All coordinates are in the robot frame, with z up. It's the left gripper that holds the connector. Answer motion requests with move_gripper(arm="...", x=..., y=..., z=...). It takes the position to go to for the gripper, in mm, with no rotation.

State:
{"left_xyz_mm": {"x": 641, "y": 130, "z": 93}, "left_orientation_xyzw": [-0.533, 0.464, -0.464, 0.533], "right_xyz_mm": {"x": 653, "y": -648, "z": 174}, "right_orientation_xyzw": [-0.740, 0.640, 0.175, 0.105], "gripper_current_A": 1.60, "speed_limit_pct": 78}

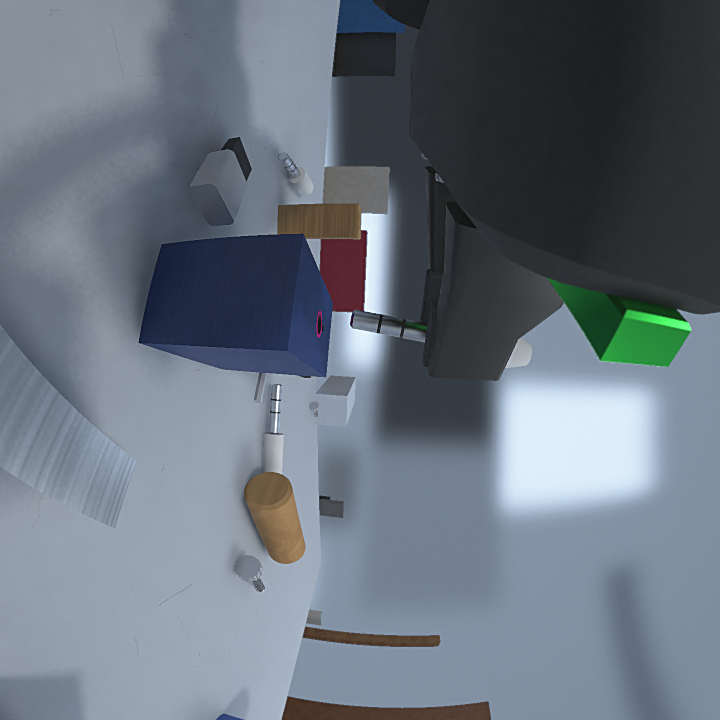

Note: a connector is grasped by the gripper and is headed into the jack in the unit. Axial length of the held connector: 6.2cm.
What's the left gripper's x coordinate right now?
641
